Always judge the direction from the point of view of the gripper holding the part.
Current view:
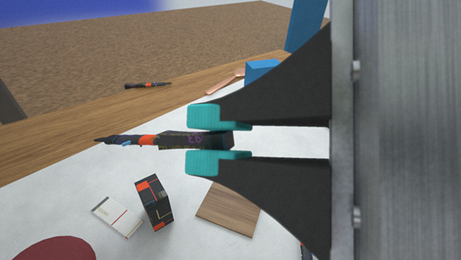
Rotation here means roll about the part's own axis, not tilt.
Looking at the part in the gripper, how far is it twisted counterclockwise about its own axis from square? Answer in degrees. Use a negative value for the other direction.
18
